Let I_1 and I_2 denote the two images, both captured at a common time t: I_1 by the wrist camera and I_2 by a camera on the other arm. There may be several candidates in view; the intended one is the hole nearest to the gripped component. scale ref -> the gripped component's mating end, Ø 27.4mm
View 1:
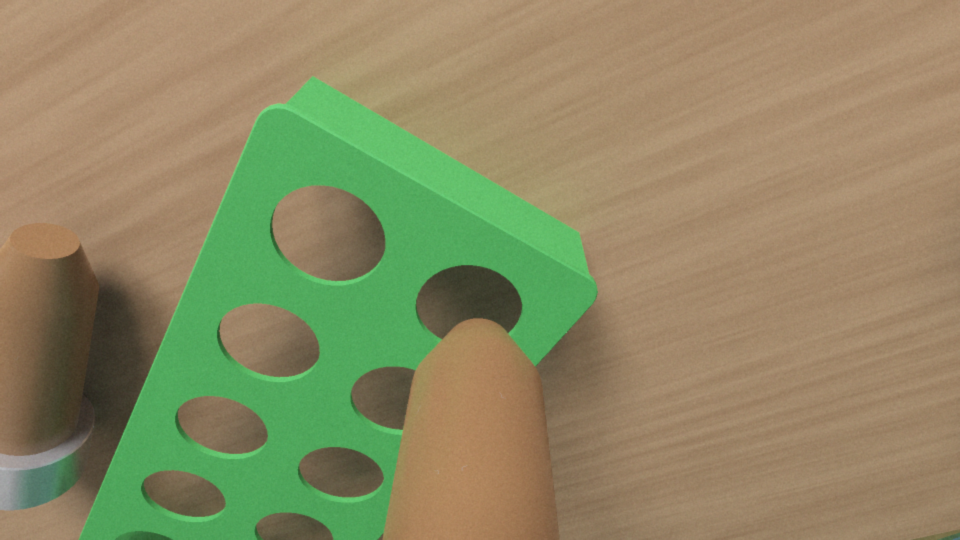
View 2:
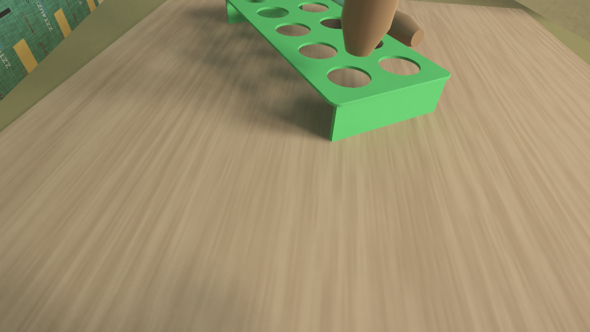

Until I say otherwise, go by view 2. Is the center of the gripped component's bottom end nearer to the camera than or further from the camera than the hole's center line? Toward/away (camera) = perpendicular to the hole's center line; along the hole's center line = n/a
Nearer
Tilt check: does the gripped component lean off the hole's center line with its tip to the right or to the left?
Left
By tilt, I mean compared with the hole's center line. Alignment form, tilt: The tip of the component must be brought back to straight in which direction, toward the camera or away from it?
The tip must be brought back 2° toward the camera.
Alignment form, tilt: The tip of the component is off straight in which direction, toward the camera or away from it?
The tip is off straight by 2° away from the camera.
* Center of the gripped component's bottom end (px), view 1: [478, 345]
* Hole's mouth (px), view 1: [468, 310]
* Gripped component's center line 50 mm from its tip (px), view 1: [471, 531]
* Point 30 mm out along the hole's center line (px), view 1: [463, 391]
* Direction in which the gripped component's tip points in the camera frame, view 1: [0.02, -0.48, 0.88]
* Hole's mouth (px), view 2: [348, 76]
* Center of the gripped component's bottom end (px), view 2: [357, 50]
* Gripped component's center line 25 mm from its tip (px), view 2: [369, 5]
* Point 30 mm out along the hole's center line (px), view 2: [357, 27]
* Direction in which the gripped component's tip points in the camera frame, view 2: [-0.10, 0.68, 0.73]
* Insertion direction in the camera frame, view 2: [-0.04, 0.72, 0.70]
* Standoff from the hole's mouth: 18.9 mm
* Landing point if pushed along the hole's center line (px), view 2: [352, 79]
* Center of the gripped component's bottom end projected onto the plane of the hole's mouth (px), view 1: [480, 298]
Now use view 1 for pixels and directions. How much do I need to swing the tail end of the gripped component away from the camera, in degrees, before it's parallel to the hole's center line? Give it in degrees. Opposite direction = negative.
4
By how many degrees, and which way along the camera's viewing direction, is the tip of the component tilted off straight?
4° away from the camera
